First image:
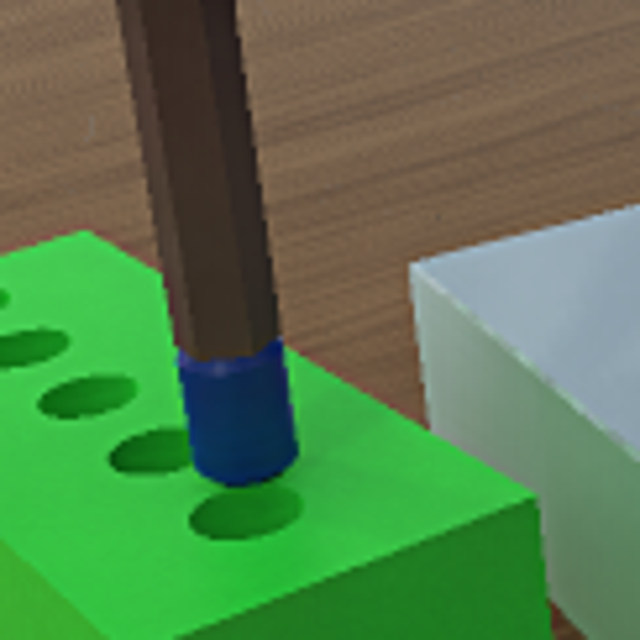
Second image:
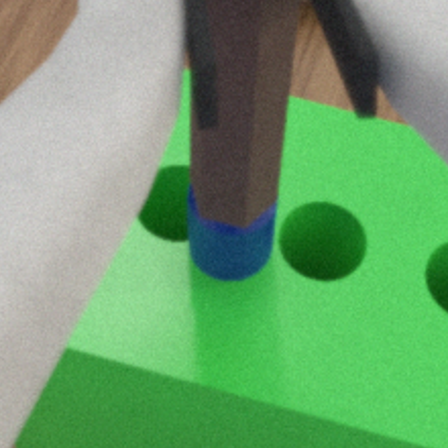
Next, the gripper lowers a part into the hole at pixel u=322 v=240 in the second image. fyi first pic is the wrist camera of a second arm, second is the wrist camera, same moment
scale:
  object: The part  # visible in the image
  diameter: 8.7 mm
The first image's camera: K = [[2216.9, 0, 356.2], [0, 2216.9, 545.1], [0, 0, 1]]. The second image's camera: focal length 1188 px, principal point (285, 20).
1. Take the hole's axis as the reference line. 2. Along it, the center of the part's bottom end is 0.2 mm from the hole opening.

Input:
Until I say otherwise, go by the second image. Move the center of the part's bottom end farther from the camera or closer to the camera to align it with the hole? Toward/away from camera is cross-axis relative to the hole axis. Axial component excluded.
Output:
farther
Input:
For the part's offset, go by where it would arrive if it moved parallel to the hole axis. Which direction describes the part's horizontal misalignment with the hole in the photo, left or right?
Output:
Left
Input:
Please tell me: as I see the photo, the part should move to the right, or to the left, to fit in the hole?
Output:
To the right
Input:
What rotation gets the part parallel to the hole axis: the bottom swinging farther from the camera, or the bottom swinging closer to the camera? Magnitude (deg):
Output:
0°
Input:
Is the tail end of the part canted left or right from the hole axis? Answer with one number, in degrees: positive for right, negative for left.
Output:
-1
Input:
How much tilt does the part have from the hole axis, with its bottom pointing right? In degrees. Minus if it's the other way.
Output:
1
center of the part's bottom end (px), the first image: (248, 468)
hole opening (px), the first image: (162, 450)
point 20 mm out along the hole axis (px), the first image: (119, 228)
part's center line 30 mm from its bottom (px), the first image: (193, 117)
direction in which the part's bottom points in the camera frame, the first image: [0.11, 0.87, 0.48]
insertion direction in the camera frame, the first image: [0.13, 0.88, 0.46]
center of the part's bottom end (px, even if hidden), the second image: (230, 247)
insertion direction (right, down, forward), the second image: [-0.09, 0.63, 0.77]
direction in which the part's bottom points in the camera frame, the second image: [-0.06, 0.63, 0.78]
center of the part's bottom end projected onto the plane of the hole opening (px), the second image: (230, 248)
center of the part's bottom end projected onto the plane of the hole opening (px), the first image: (248, 470)
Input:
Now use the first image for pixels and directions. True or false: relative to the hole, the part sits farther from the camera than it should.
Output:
False
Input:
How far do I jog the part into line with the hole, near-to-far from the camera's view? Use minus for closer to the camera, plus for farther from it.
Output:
+7.0 mm
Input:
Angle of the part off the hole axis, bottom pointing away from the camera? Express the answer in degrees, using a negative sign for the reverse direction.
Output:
1
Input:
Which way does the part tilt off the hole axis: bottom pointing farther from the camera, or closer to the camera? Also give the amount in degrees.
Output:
farther, 1°
